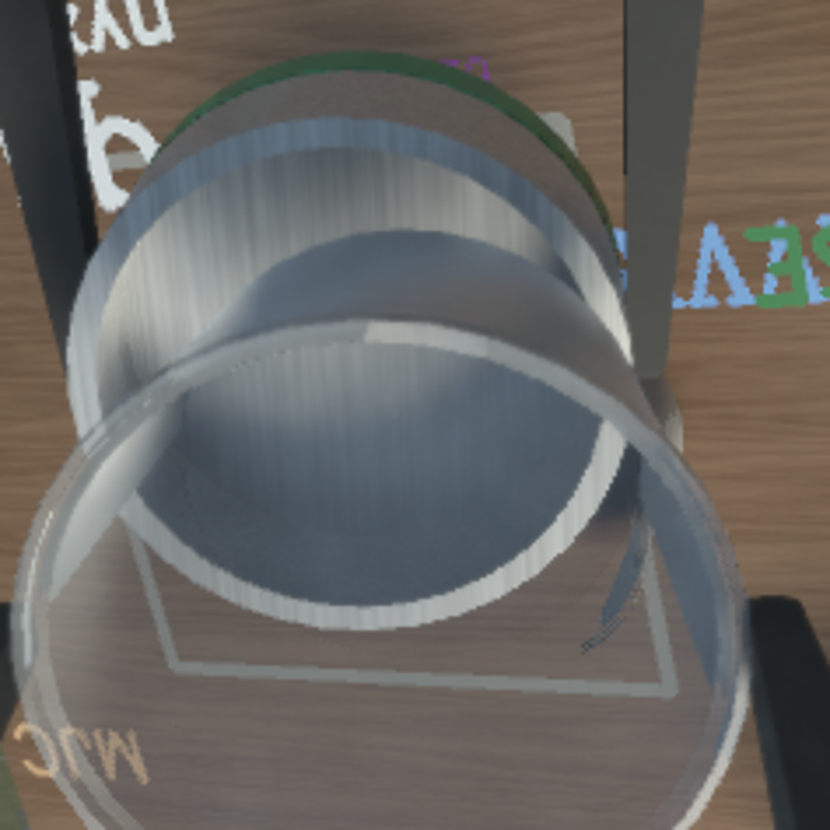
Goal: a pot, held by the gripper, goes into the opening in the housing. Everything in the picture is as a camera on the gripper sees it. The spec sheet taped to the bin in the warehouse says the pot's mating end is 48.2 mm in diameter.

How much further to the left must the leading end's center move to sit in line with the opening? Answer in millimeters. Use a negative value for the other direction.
7.4
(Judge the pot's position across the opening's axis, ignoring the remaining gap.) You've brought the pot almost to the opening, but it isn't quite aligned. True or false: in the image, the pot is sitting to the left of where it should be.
False
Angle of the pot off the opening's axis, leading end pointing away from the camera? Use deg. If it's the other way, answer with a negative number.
2
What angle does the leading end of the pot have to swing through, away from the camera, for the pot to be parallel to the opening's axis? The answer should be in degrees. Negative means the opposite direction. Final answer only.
-2
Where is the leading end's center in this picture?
[411, 456]
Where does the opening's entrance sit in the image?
[350, 390]
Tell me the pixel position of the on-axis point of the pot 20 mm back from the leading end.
[397, 551]
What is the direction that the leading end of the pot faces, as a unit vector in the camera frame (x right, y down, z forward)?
[0.02, -0.39, 0.92]
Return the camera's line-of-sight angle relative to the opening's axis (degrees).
26
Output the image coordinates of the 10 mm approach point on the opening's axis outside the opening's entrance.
[341, 432]
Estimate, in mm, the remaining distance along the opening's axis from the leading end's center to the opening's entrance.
12.0 mm
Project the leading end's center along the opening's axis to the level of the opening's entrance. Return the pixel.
[418, 404]
